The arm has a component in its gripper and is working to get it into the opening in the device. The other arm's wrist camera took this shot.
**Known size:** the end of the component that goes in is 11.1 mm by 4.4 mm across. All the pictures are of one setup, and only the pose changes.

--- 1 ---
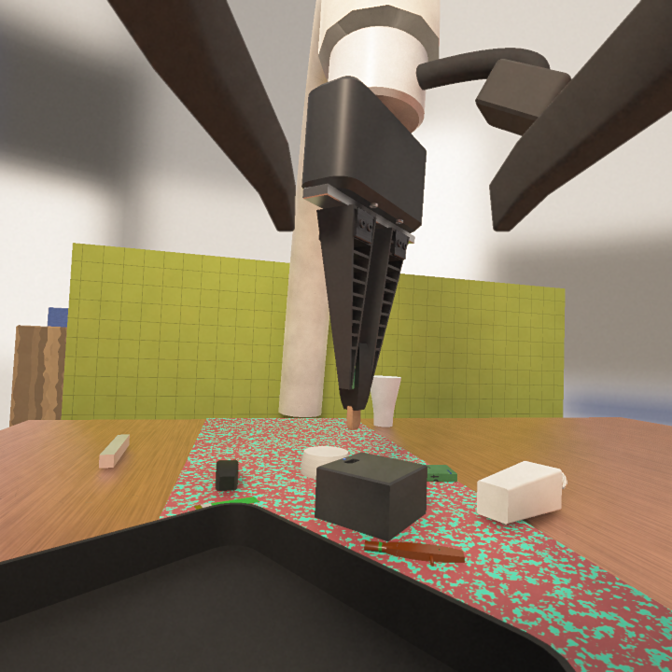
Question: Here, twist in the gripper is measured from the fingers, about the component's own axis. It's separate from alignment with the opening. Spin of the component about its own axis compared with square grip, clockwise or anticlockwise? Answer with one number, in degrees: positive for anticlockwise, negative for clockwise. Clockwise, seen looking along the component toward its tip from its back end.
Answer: 0

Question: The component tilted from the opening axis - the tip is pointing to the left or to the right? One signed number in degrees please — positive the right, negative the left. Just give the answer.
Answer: 0
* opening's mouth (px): [352, 461]
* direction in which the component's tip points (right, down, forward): [-0.04, 1.00, -0.04]

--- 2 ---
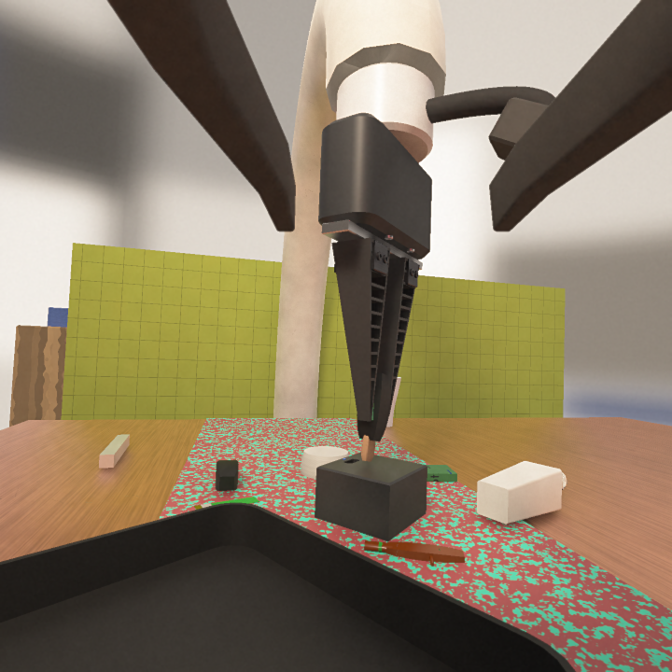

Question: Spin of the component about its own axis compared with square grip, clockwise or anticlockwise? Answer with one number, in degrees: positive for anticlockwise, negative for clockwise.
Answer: 0

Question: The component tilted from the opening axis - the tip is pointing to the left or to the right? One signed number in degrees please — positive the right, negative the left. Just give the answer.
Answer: -6
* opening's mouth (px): [352, 461]
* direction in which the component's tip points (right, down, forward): [-0.16, 0.96, -0.24]

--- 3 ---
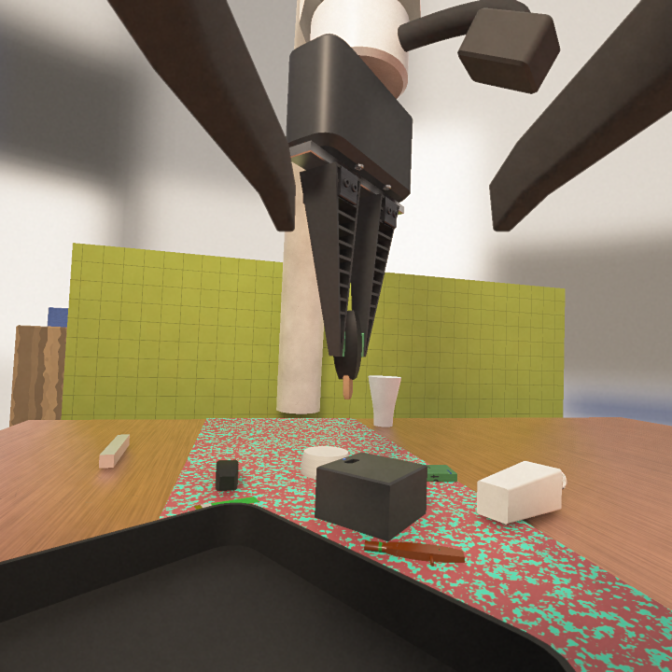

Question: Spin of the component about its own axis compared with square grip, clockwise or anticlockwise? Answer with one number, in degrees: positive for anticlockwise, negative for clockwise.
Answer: 21

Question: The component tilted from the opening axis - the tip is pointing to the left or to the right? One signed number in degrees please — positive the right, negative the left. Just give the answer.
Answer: 2
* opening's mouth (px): [352, 461]
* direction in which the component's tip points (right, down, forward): [0.00, 1.00, 0.02]

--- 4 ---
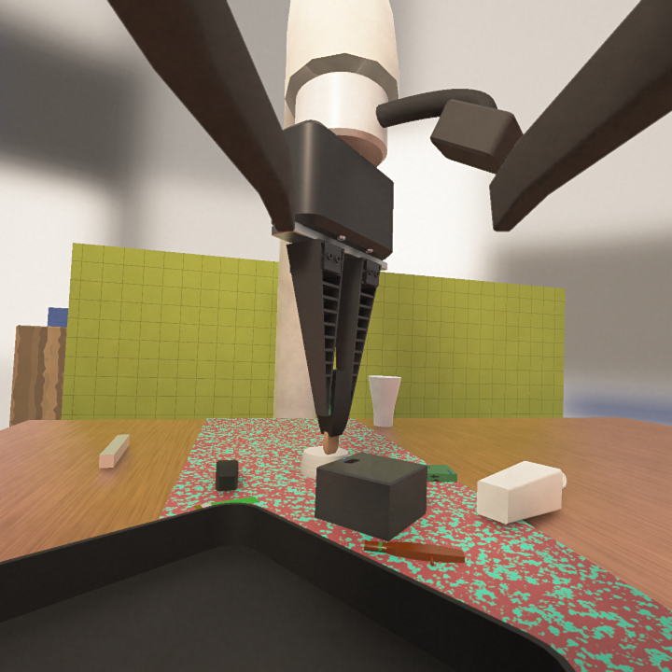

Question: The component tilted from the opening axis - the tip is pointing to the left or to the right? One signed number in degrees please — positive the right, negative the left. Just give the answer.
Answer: -2
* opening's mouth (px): [352, 461]
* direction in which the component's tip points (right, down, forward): [-0.07, 1.00, 0.03]
